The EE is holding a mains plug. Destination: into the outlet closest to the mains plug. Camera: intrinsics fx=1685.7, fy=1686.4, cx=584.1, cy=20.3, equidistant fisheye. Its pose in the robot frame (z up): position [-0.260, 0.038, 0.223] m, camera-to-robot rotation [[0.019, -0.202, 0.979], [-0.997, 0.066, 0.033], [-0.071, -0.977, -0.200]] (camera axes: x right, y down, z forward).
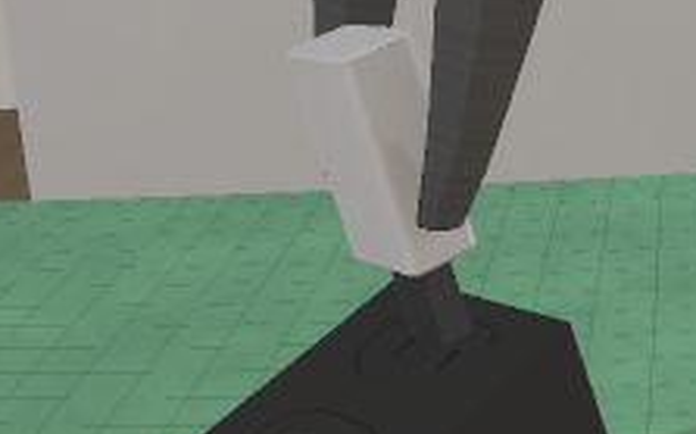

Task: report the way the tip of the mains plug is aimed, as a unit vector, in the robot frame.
[0.05, -0.20, -0.98]
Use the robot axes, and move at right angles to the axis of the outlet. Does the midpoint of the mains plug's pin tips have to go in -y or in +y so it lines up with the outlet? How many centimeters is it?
+y, 0.63 cm
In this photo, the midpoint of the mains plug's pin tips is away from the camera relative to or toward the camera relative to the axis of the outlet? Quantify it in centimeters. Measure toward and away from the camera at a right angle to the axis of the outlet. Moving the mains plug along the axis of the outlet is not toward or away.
toward, 0.67 cm
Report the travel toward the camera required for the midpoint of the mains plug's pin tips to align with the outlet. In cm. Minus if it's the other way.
-0.67
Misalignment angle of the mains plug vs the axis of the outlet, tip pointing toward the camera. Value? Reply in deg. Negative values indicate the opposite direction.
9.8
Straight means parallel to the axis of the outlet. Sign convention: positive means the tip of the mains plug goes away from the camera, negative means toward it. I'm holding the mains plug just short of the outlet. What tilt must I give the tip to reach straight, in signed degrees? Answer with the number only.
9.8
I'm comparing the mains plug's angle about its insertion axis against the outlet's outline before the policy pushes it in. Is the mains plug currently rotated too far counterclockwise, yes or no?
No.
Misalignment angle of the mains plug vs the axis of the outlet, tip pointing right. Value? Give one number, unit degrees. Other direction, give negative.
-2.0
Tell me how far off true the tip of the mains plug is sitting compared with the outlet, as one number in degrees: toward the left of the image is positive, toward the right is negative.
2.0°
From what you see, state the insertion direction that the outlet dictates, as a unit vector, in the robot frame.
[0.22, -0.19, -0.96]
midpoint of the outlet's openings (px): (424, 350)
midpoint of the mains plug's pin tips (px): (442, 332)
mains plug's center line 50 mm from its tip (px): (365, 101)
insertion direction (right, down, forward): [0.26, 0.88, 0.40]
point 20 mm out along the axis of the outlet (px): (393, 271)
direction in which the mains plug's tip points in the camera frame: [0.27, 0.93, 0.23]
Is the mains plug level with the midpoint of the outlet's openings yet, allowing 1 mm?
no
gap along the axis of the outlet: 0.67 cm
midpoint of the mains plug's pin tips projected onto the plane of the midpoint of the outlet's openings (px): (452, 359)
